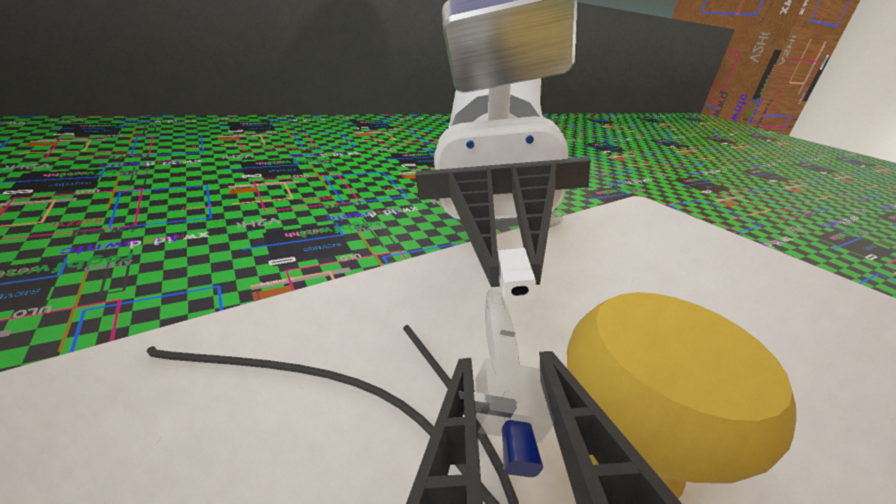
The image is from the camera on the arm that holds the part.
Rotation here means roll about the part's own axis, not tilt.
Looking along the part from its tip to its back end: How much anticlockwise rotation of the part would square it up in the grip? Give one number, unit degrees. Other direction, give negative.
-22
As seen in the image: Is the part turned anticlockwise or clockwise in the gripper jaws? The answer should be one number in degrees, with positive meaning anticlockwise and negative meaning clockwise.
-22
